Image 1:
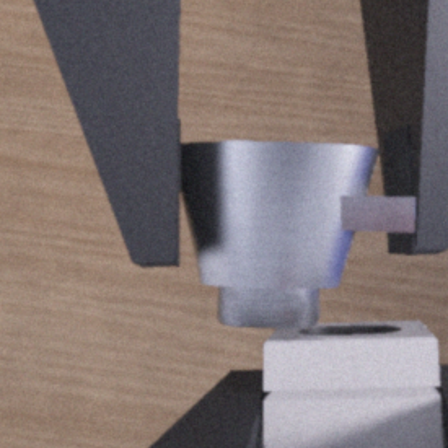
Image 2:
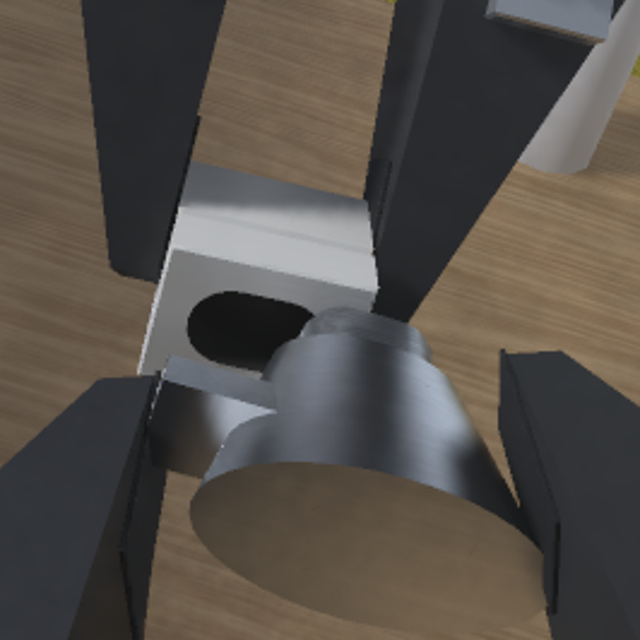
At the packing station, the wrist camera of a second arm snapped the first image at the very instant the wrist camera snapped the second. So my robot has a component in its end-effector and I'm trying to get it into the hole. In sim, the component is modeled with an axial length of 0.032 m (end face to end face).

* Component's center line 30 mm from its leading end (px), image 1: (274, 157)
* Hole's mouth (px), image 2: (255, 333)
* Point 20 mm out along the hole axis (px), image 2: (247, 450)

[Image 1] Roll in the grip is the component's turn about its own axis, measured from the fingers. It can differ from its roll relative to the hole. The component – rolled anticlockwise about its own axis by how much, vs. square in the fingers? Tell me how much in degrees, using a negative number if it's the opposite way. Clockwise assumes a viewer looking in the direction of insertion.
-20.8
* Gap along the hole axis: 0.0022 m
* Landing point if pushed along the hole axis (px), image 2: (364, 337)
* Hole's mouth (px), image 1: (349, 330)
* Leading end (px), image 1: (268, 322)
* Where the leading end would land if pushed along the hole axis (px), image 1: (268, 334)

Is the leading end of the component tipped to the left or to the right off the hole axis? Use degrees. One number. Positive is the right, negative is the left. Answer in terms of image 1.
-2.9
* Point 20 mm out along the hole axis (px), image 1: (346, 221)

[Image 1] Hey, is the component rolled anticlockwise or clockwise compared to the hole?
Clockwise

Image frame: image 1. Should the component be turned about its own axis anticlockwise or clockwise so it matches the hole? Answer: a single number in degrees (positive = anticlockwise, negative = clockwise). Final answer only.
2.5
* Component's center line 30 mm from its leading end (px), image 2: (373, 536)

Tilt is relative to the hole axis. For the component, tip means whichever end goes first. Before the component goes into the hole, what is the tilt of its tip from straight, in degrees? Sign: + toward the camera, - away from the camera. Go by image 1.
-2.5°

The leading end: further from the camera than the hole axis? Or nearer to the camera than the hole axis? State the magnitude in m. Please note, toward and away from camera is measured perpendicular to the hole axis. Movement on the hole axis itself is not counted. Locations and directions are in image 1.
Nearer, 0.0022 m

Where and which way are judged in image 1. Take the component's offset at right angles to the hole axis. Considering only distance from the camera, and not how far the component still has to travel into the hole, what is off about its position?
It is too close to the camera

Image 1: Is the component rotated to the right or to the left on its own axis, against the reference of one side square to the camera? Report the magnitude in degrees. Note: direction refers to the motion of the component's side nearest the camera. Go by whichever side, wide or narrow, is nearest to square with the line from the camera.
Left, 9.5°
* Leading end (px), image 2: (365, 348)
